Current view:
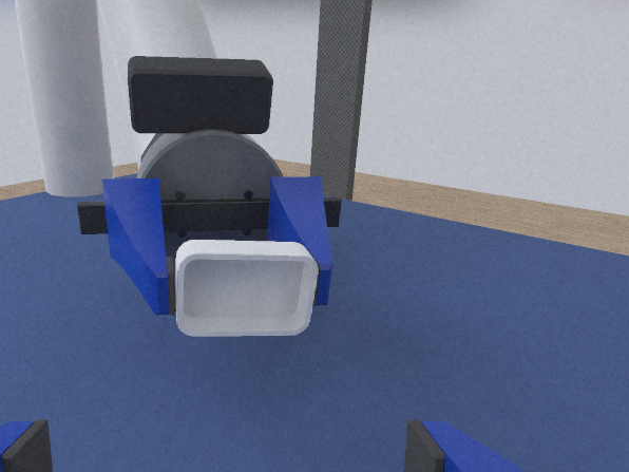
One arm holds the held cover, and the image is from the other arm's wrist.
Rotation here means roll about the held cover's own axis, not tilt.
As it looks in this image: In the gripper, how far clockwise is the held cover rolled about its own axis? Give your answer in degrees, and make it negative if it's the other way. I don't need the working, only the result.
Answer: 3
